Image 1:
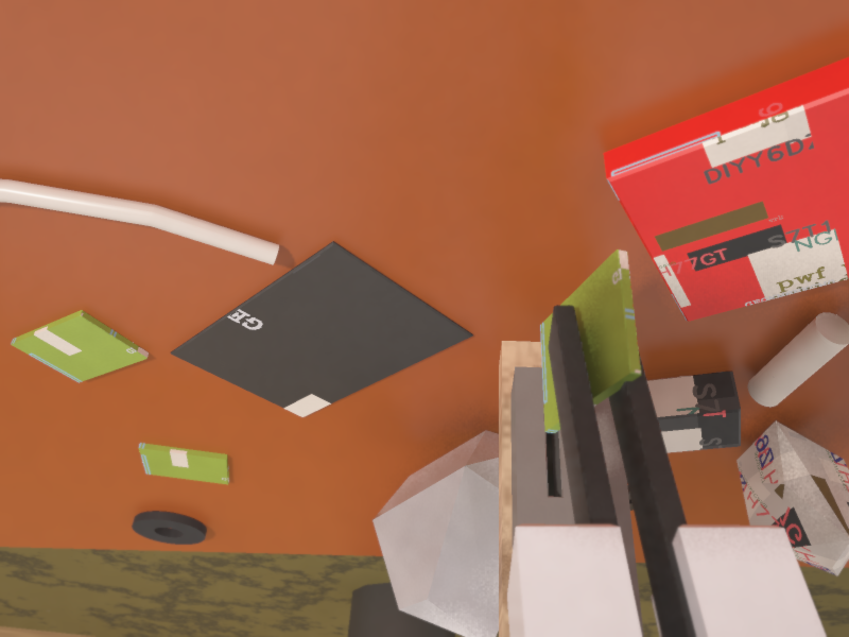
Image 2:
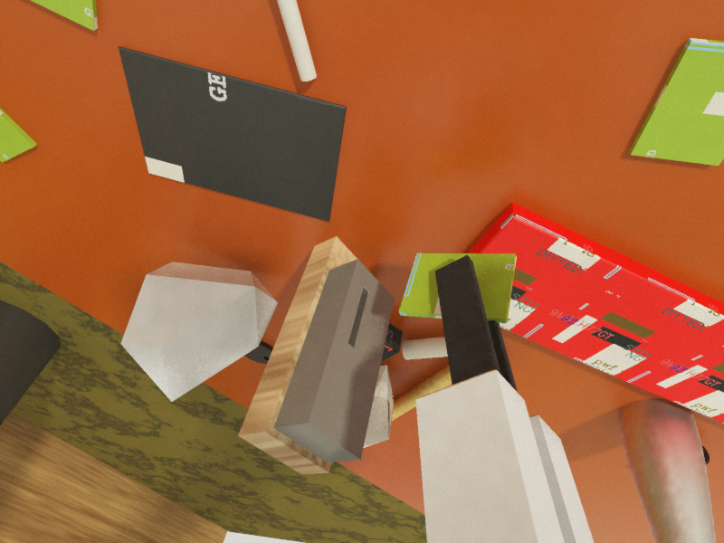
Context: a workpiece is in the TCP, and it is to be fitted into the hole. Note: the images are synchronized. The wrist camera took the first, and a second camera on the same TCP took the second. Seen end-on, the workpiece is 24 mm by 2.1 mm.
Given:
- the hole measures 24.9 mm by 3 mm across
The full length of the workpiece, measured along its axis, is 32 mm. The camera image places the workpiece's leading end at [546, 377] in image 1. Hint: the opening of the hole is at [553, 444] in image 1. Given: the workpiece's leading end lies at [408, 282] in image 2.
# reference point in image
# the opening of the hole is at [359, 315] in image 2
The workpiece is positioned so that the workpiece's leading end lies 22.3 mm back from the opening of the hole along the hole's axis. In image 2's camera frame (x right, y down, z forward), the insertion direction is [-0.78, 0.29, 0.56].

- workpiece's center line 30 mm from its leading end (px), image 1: [623, 314]
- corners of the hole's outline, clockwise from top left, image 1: [544, 396], [557, 397], [562, 496], [548, 495]
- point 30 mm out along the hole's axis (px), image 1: [571, 375]
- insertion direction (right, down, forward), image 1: [0.02, 0.59, 0.81]
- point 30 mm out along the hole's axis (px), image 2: [433, 293]
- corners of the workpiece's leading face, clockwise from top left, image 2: [416, 253], [417, 257], [400, 315], [398, 311]
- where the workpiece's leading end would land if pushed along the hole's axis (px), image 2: [355, 300]
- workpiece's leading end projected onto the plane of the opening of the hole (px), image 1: [535, 427]

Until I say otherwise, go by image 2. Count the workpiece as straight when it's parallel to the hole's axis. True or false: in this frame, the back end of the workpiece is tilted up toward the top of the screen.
False

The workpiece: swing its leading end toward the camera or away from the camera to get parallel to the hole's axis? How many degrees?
away, 8°

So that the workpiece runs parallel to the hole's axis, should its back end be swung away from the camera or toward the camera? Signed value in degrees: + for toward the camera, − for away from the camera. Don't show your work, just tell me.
+8

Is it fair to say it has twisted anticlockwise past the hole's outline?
Yes

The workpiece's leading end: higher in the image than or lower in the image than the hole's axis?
higher

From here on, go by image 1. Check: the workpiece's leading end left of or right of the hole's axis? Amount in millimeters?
left, 5 mm

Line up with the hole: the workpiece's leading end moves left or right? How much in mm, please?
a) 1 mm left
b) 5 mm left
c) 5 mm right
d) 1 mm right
c

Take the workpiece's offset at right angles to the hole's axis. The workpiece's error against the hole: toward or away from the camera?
Away

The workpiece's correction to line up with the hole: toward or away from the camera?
Toward
